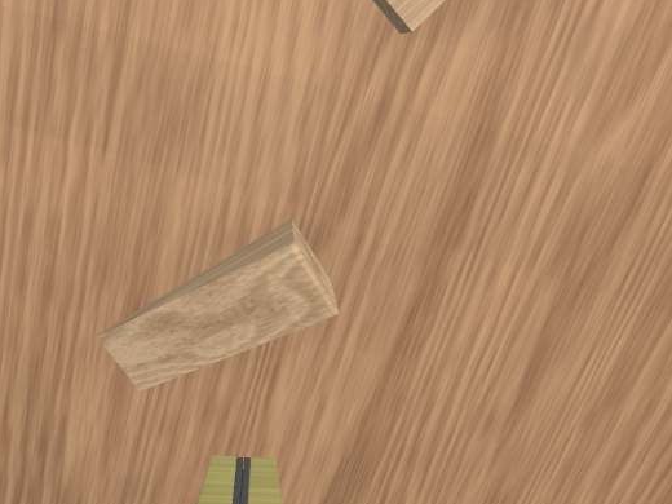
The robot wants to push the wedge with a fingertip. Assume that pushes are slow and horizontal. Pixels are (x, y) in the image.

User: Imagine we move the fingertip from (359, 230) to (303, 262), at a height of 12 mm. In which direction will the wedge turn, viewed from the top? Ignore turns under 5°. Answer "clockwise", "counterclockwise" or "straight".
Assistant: straight
